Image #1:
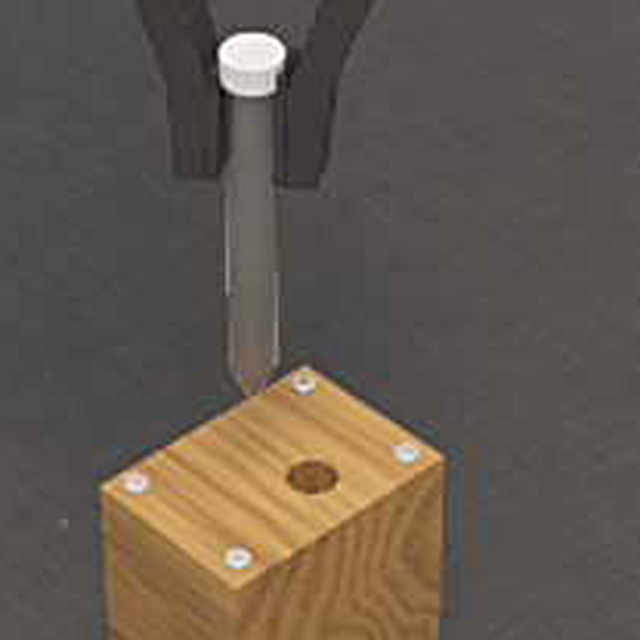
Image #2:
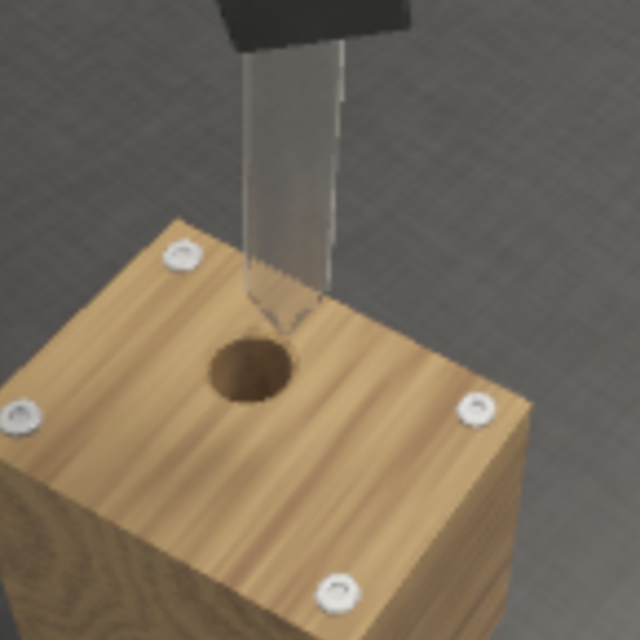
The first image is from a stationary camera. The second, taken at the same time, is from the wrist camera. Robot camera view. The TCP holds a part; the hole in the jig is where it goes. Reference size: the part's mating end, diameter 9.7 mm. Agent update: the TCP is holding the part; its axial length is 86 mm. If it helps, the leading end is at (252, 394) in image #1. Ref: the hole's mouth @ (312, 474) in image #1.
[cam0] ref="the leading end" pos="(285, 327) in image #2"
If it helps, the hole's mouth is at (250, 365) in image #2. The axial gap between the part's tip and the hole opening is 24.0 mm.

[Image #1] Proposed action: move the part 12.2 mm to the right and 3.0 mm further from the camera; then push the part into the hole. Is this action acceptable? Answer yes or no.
No. Swing the part's top 3.2° further from the camera, pivoting on its leading end. Then make that move, and slide it straight in.
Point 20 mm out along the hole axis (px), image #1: (311, 399)
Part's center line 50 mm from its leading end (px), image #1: (252, 203)
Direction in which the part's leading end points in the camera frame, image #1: [0.02, 0.82, 0.57]
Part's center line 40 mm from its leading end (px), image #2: (293, 93)
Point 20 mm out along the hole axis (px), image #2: (243, 275)
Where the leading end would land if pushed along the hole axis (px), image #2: (291, 434)
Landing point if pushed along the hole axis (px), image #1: (254, 484)
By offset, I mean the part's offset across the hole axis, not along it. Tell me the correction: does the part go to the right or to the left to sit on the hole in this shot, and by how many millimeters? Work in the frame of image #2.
To the left, 4.6 millimeters
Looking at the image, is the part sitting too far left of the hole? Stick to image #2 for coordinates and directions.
No
